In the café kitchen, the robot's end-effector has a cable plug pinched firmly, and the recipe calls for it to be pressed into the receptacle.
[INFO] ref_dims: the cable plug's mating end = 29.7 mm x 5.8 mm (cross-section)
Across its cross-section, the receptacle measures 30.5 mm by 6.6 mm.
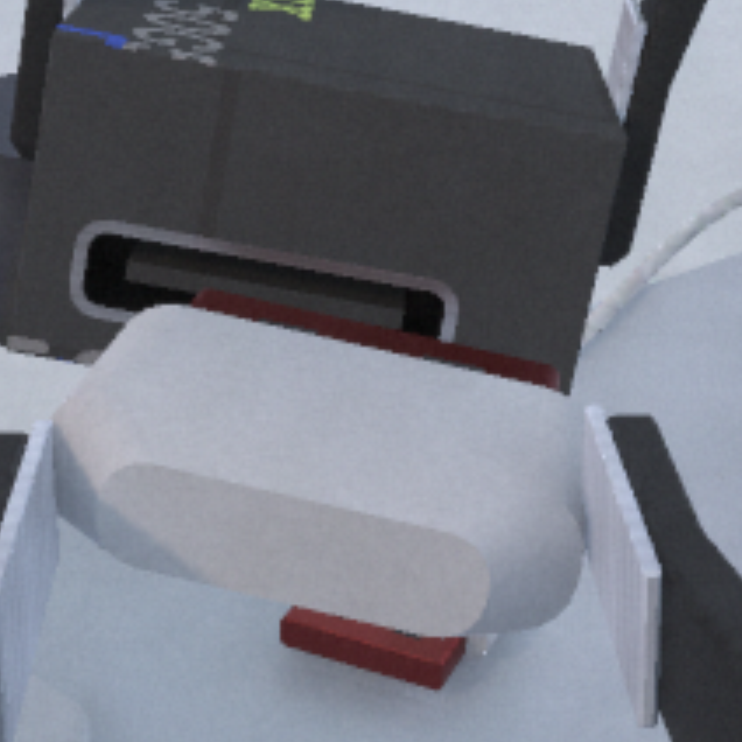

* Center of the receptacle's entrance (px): [264, 298]
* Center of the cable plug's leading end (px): [372, 359]
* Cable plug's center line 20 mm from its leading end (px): [331, 454]
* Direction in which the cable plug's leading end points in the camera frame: [0.12, -0.25, 0.96]
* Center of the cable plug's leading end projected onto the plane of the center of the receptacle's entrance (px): [375, 315]
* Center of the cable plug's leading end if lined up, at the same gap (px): [253, 341]
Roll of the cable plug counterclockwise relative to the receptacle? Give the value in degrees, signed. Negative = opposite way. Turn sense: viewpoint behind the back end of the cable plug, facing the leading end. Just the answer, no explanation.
0
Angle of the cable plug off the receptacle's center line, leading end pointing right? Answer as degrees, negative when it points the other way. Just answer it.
+7
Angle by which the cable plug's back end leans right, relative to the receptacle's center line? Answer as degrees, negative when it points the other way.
-7
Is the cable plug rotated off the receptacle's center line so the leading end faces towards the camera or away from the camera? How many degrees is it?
0°
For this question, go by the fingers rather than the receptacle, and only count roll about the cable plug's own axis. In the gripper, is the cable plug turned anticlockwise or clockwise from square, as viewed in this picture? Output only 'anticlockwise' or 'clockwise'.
clockwise
